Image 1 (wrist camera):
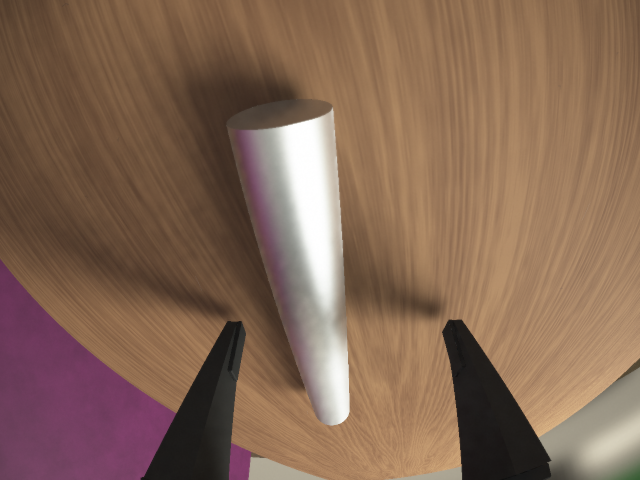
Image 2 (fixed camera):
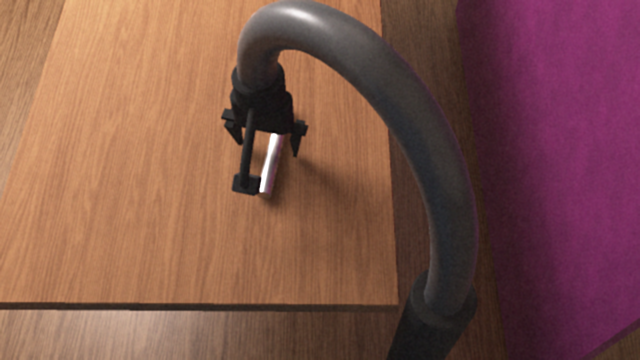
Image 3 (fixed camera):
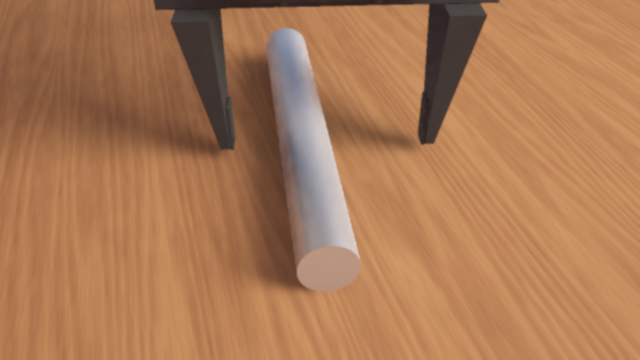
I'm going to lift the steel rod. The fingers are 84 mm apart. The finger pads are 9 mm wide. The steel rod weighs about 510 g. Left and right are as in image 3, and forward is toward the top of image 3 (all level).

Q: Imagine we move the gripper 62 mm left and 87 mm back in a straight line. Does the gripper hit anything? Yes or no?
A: Yes
